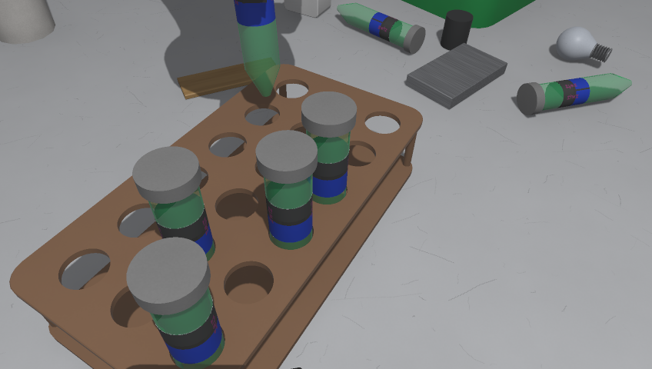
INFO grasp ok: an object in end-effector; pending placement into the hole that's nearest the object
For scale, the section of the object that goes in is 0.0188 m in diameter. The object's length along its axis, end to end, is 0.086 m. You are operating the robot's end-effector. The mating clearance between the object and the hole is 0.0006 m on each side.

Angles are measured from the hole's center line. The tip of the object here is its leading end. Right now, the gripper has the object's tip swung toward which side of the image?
Right
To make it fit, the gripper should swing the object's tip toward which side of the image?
Left
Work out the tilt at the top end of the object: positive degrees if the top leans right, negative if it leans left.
-2°
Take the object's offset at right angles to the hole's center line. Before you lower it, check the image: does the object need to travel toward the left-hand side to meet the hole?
Yes
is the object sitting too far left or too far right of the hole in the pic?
too far right
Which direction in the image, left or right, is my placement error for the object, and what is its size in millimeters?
Right, 3.2 mm
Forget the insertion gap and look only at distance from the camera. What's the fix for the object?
Move it toward the camera.
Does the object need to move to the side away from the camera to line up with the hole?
No
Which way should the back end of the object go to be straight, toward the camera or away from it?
Toward the camera, by 4°.
